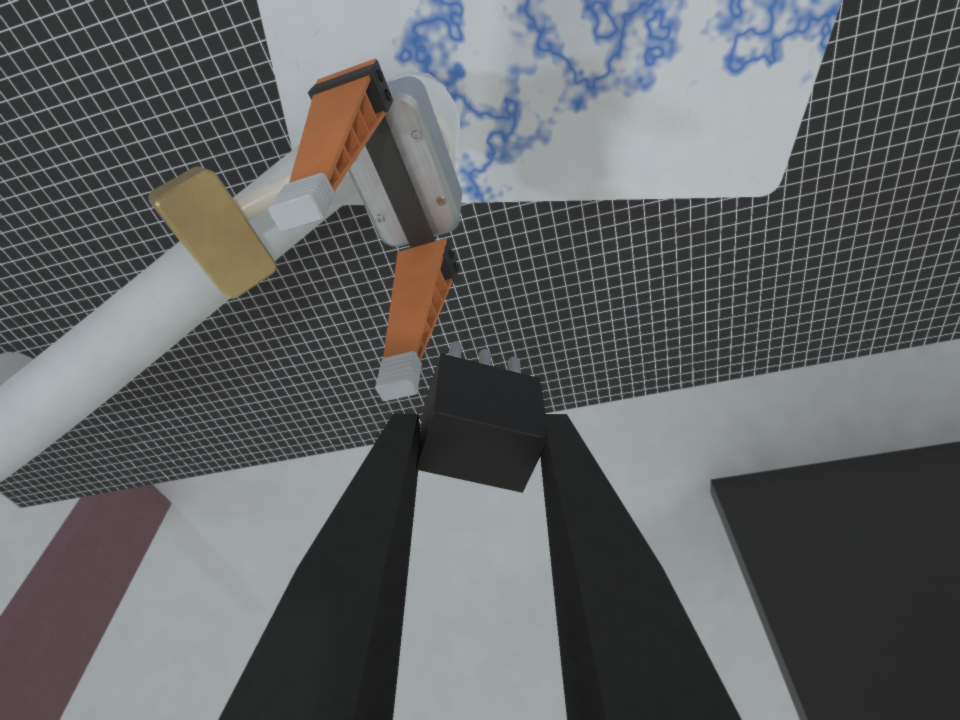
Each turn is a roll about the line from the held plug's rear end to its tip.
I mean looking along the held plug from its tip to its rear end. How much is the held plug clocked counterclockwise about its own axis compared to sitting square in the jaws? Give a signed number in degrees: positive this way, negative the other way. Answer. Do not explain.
16.8
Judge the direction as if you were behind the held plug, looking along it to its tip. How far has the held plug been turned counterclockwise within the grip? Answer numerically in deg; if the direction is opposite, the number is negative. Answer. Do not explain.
-16.8
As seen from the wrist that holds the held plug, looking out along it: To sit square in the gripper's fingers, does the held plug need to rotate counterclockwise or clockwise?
Counterclockwise
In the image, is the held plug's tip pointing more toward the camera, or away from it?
Away
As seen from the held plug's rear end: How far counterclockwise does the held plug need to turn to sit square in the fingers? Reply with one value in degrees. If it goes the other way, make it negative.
16.8
